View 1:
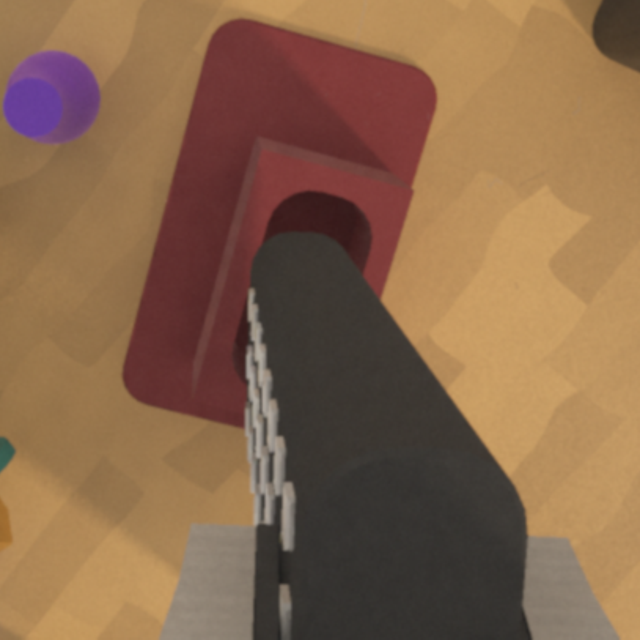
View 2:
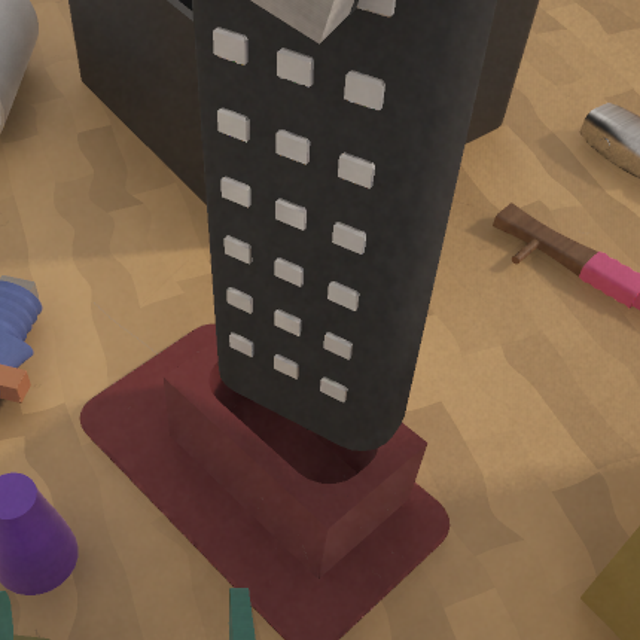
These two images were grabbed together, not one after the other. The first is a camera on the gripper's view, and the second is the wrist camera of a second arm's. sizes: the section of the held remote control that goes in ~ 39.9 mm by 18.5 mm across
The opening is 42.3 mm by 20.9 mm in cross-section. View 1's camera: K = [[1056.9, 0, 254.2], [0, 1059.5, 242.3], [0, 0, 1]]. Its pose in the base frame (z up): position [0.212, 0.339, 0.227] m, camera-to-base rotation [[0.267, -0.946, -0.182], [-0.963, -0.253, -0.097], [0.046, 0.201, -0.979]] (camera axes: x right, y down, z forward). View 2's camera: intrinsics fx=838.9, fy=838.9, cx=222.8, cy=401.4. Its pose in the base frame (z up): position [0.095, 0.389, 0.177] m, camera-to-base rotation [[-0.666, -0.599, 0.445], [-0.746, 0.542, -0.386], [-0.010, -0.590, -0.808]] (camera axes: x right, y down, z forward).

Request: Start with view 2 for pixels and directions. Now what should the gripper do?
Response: Roll the held remote control 14° clockwise, as seen from its rear end. Shift the held remote control 3.4 mm left and 3.5 mm farther from the camera. Then guide it straight in.

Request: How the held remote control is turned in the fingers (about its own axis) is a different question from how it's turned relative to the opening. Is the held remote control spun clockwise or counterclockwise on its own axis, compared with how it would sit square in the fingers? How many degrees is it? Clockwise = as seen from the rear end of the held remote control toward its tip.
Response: 0°
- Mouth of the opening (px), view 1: [301, 297]
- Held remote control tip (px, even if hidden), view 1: [297, 337]
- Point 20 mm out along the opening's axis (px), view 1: [311, 325]
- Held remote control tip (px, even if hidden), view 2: [309, 389]
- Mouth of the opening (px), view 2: [291, 408]
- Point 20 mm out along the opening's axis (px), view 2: [297, 351]
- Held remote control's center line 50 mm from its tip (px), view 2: [322, 195]
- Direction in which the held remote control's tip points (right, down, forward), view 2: [0.04, 0.60, 0.80]
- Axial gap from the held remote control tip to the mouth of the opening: 12.5 mm
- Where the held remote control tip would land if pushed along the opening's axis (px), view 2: [305, 423]
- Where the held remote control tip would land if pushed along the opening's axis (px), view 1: [292, 319]

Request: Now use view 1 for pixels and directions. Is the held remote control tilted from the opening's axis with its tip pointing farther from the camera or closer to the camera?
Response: Farther

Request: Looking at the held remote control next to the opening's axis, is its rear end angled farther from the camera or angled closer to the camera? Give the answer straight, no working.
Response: Closer
